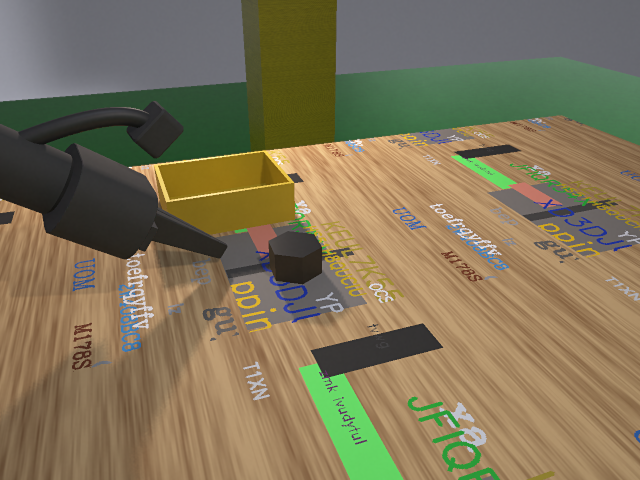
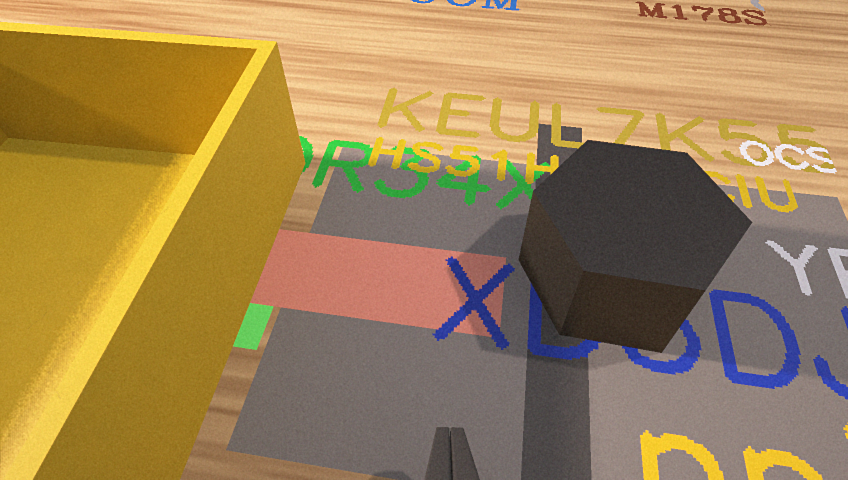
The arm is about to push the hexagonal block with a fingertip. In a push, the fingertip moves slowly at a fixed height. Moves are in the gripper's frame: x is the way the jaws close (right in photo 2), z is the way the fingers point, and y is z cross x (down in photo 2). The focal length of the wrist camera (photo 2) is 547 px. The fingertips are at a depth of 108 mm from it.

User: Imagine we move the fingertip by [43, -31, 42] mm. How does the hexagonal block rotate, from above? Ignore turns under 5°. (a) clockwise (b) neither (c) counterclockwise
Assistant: b

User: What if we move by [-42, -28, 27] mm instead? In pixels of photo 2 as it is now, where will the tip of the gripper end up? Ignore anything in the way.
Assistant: [271, 277]

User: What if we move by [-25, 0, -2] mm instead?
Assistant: [323, 459]
